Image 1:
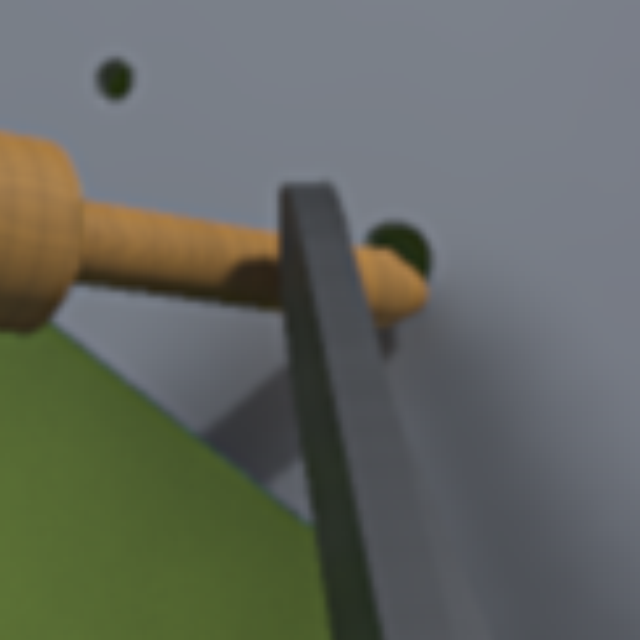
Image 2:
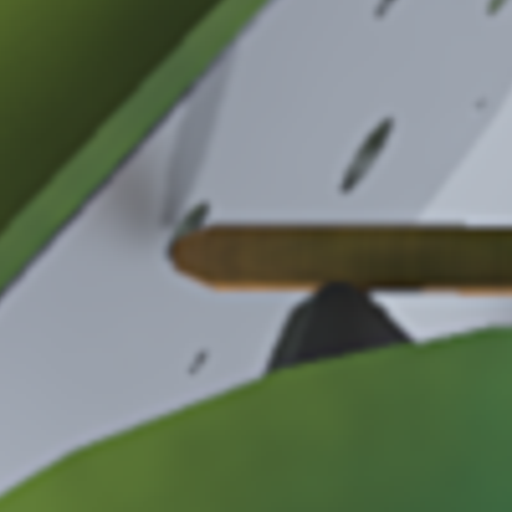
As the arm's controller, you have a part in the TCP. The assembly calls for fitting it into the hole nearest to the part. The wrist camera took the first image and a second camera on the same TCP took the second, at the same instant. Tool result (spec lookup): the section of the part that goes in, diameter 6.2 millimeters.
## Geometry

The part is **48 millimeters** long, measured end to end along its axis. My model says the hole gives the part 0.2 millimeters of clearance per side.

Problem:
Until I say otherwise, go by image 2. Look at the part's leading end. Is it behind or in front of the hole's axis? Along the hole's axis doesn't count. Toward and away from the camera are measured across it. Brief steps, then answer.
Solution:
Image 2: tip at (177, 255), hole at (187, 230)
Image 1: tip at (414, 293), hole at (396, 258)
Let g be the gap along the axis, d the offset away from image 2's camera, and s the offset downward in image 2
s ≈ 2.4 mm
In image 2 it looks 0.5 mm out along the axis: 0.95 g + 0.3 d = 0.5
In image 1 it looks 1.5 mm across the axis (down is positive): -0.91 d - 0.41 s = 1.5
Solving: g = 1.4 mm, d = -2.7 mm
Final answer: In front
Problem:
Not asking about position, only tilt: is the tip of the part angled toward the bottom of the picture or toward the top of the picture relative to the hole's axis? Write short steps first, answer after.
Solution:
Tip at (177, 255)
30 mm back along its center line: (503, 260)
If it were straight, that would be at (453, 442)
The difference has a component of 176.7 px toward the top of the picture
At about 11.66 px/mm, that's 176.7 / 11.66 = 15.2 mm
Its tail end leans asin(15.2 / 30) = 30° that way, so its tip points toward the bottom of the picture
Final answer: Down
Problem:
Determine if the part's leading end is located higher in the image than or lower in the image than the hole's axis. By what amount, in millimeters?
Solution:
2.4 mm lower
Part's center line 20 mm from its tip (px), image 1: (234, 266)
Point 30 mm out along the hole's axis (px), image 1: (292, 180)
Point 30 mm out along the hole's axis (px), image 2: (457, 411)
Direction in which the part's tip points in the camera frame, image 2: [-0.97, 0.01, 0.23]
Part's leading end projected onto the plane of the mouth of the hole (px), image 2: (165, 247)
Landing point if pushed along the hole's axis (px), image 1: (418, 296)
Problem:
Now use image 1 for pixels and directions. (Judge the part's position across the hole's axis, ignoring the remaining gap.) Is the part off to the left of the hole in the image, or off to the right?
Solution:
It's off to the right.
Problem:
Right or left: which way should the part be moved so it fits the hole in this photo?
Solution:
left
